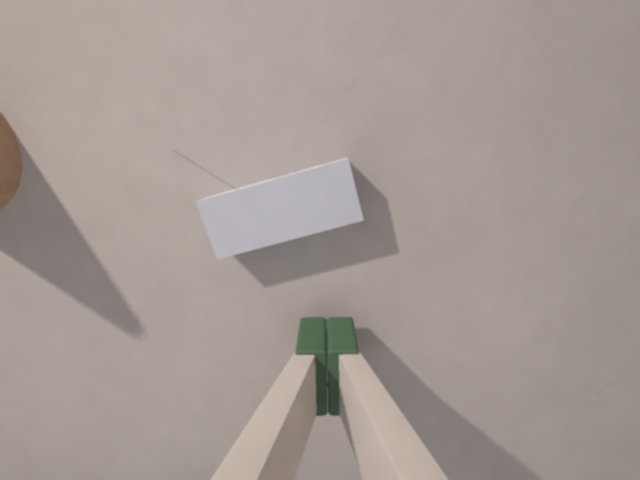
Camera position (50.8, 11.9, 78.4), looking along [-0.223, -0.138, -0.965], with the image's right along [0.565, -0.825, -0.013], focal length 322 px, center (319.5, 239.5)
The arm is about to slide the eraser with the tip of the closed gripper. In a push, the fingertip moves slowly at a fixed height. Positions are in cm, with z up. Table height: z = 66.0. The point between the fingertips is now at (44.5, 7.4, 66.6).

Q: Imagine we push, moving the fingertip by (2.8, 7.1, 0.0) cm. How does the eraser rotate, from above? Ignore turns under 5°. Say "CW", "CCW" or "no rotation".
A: CW

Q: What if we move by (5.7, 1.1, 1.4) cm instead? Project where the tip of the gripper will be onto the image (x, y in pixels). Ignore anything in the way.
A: (398, 227)

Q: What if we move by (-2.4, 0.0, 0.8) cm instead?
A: (293, 399)

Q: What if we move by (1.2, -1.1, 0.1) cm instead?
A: (366, 338)

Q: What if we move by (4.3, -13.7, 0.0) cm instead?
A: (634, 430)
